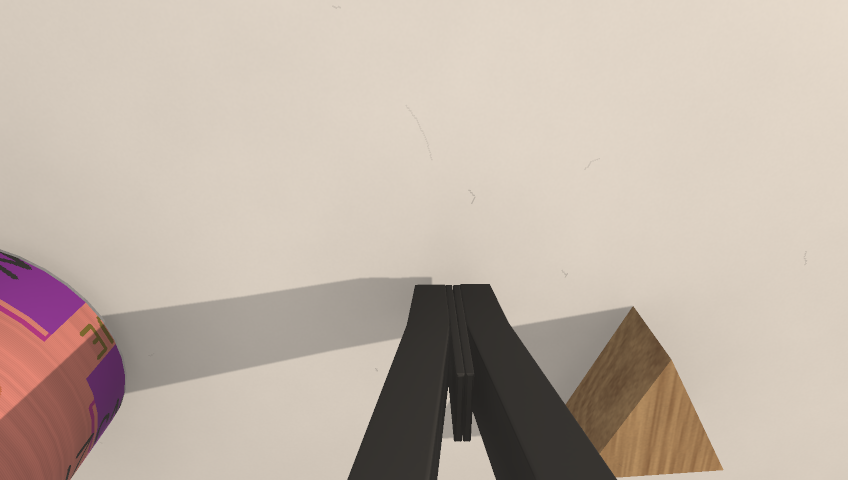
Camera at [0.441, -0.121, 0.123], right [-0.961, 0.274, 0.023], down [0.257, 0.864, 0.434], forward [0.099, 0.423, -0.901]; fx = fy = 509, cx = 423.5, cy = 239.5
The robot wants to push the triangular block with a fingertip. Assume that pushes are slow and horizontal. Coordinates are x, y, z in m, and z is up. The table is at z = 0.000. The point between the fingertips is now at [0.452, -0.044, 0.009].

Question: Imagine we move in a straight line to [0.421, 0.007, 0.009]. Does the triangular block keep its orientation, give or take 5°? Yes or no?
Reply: No

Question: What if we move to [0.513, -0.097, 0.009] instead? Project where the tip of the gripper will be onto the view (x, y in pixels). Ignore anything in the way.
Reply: [145, 197]

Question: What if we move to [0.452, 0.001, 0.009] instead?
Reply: [488, 430]
